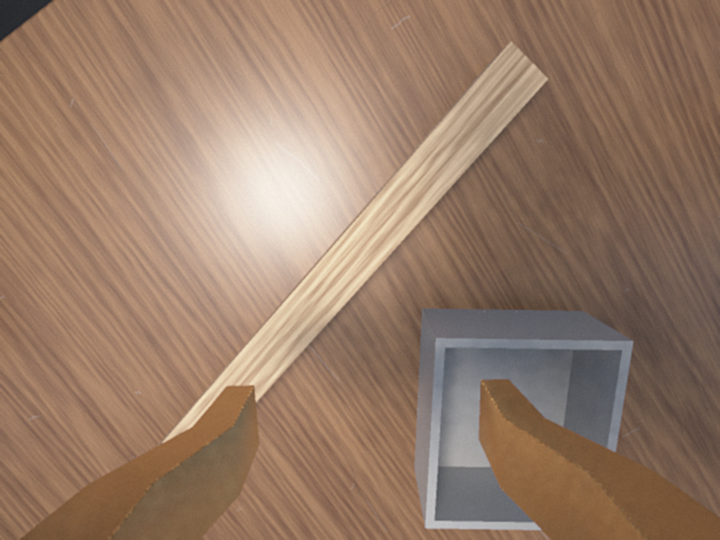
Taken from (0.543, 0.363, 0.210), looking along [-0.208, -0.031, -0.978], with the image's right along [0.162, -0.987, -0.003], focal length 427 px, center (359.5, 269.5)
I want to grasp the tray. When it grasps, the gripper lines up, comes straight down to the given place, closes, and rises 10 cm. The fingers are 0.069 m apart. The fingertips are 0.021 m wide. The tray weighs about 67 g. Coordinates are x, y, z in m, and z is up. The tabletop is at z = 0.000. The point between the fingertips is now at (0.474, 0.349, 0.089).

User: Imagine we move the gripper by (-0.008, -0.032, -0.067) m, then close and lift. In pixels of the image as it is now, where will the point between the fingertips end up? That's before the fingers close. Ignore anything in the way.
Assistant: (430, 362)

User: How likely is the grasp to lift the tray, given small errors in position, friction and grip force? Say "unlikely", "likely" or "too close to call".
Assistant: likely
